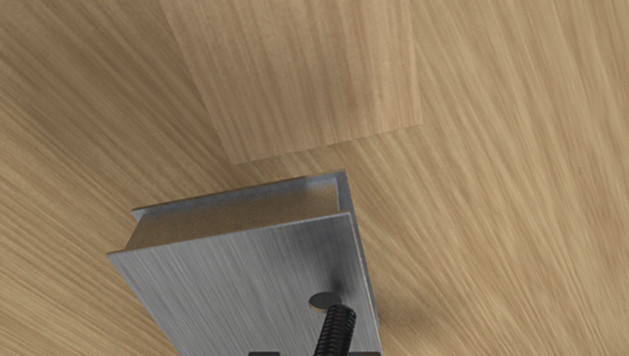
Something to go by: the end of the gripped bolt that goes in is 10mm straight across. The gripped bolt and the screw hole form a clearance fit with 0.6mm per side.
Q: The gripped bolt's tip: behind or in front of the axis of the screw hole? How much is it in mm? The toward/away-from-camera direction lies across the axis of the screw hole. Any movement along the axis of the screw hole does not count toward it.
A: behind, 1 mm
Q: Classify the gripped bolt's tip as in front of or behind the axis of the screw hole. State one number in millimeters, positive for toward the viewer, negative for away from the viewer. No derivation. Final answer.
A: -1
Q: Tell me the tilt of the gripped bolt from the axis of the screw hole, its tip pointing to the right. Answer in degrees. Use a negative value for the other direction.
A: 15
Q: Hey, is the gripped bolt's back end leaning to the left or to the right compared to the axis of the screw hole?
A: left
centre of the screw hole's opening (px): [325, 303]
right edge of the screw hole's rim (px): [342, 302]
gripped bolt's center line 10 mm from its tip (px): [335, 339]
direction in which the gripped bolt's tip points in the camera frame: [0.27, -0.50, 0.83]
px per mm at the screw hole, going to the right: 3.0
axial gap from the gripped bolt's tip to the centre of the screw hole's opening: 4 mm
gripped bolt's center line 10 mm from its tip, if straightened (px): [344, 342]
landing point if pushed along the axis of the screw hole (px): [341, 304]
